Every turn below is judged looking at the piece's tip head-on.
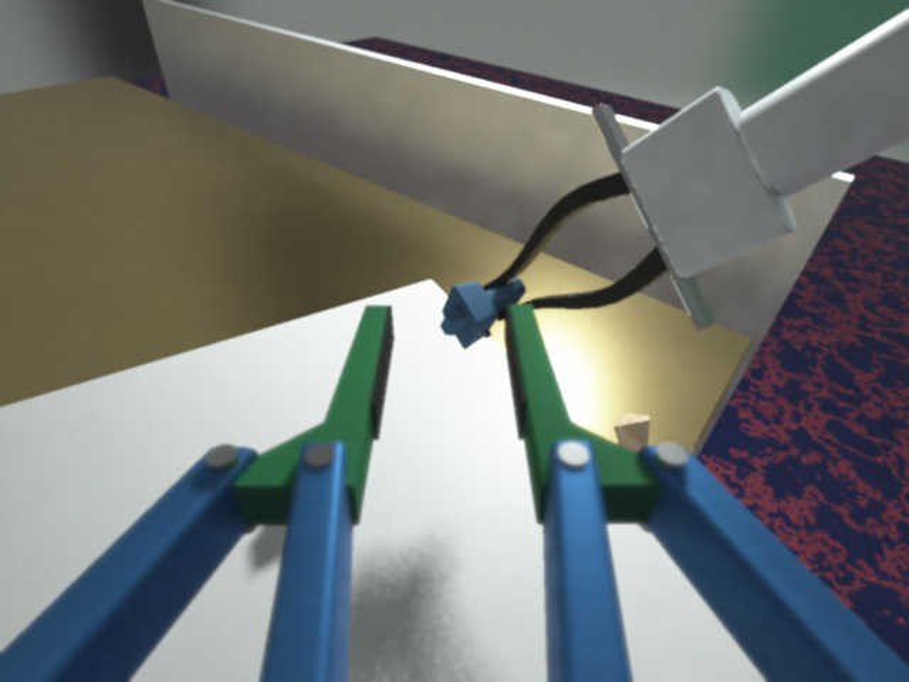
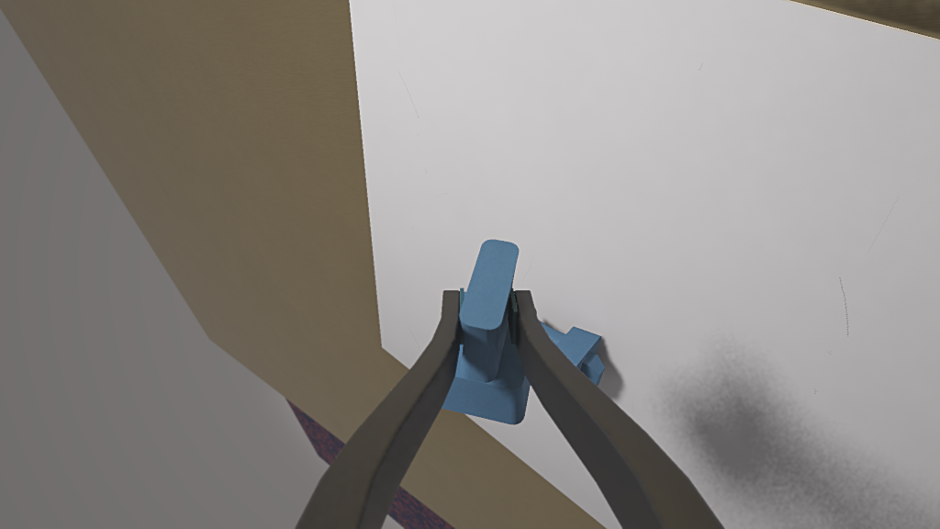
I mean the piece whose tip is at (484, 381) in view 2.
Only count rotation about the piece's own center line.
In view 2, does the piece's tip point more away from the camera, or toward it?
Away
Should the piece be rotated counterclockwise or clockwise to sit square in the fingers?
Clockwise
